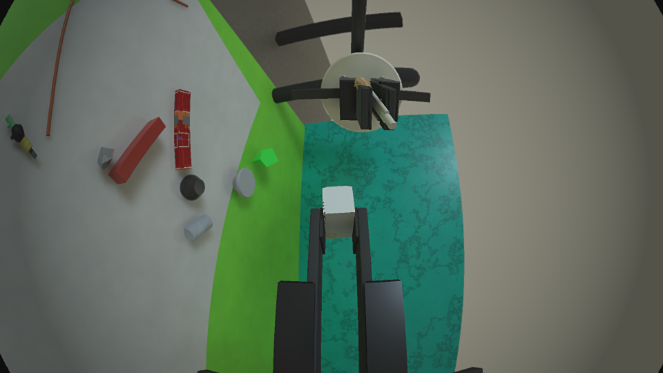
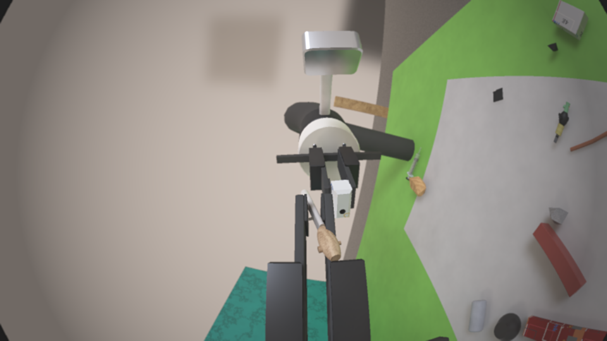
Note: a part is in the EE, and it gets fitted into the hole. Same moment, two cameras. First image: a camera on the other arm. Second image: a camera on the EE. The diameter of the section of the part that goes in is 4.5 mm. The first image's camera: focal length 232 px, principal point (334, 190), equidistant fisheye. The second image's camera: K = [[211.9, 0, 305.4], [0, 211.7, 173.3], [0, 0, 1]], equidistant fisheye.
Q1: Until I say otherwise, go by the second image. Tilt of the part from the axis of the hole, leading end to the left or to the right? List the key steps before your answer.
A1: Leading end at (304, 192)
50 mm back along its center line: (334, 255)
If it were straight, that would be at (310, 258)
The difference has a component of 23.9 px to the right
At about 2.4 px/mm, that's 23.9 / 2.4 = 10.0 mm
Its back end leans asin(10.0 / 50) = 12° that way, so its leading end points to the left
So: Left
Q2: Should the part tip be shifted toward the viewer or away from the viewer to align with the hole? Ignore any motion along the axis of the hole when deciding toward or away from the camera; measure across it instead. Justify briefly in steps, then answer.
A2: The second image: leading end at (304, 192), hole at (342, 211)
The first image: leading end at (392, 126), hole at (337, 204)
Let g be the gap along the axis, d the offset away from the second image's camera, and s the offset to the right in the second image
s ≈ -22.4 mm
In the second image it looks -17.7 mm out along the axis: 0.65 g + 0.75 d + 0.08 s = -17.7
In the first image it looks 36.4 mm out along the axis: 0.85 g - 0.51 d + 0.11 s = 36.4
Solving: g = 21.7 mm, d = -40.0 mm
So: Away
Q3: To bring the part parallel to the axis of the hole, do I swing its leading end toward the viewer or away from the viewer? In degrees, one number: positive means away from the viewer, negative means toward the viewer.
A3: 3
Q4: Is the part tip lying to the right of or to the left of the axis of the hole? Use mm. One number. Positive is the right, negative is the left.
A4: -22.4
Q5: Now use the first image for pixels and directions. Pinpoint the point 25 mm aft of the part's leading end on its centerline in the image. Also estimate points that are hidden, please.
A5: (373, 100)
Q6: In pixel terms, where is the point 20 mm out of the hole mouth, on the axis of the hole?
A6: (334, 175)
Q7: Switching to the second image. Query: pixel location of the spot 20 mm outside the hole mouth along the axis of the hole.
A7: (347, 228)
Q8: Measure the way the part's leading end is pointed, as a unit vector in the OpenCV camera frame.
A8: [-0.26, -0.47, 0.85]
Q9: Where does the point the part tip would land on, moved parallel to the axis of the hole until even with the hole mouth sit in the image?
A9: (302, 175)
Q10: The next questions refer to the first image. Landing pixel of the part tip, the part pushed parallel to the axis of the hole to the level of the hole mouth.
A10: (403, 157)
